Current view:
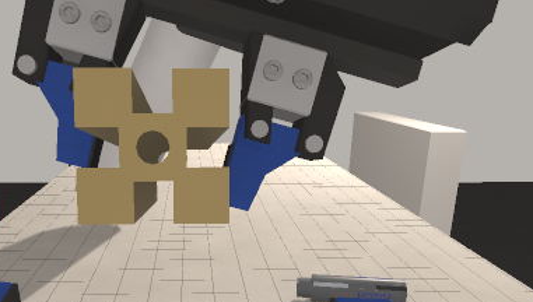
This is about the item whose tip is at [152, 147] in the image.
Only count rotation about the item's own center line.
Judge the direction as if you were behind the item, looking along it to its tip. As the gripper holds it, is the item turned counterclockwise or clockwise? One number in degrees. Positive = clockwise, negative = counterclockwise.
15
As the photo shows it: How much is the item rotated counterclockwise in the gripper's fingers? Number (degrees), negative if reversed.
15
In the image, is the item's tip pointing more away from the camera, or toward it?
toward
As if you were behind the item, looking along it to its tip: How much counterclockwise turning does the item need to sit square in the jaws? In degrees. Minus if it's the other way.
15
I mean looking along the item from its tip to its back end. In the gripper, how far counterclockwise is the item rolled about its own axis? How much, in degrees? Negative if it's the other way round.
15
